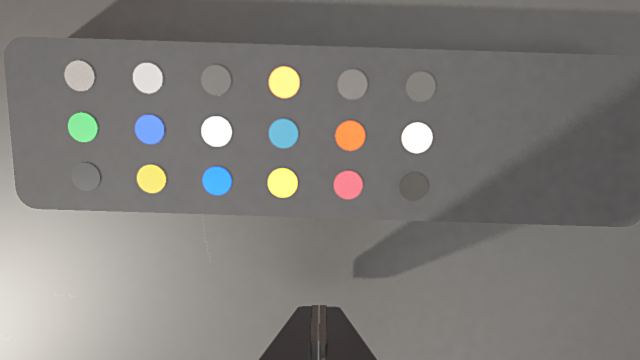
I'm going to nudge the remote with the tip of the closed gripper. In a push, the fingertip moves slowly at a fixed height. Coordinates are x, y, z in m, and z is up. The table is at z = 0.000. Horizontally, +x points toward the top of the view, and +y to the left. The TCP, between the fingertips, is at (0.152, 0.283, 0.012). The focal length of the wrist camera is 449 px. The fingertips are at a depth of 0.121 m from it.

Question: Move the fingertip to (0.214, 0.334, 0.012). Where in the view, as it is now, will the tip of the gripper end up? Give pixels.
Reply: (110, 77)

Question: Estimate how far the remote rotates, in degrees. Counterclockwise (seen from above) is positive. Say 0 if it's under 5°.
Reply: -21
